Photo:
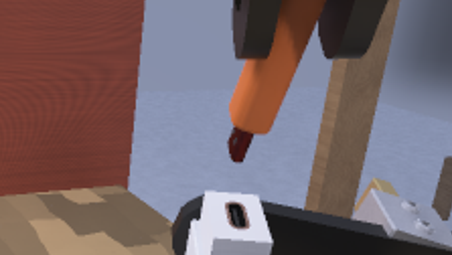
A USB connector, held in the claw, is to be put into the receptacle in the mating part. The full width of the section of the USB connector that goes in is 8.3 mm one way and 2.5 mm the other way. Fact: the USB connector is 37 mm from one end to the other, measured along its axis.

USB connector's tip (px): [234, 152]
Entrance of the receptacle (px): [237, 215]
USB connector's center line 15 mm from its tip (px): [263, 81]
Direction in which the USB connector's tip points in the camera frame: [-0.23, 0.82, 0.53]
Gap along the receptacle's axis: 11.1 mm
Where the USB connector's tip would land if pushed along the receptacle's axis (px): [224, 202]

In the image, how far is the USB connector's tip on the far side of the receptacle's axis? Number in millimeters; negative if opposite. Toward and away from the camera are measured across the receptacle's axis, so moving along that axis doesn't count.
4.0

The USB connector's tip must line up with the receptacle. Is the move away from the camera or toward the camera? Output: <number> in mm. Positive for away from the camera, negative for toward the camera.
-4.0

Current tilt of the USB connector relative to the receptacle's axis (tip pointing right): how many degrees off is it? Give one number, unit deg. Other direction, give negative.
-9.7

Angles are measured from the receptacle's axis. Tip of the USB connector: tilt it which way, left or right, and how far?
9.7° to the right

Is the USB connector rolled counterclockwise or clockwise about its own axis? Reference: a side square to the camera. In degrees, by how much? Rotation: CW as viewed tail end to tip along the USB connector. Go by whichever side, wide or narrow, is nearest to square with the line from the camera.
Counterclockwise, 15.5 degrees

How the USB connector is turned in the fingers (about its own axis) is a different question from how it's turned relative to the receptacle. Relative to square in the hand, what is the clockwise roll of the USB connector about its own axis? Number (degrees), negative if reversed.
0.1
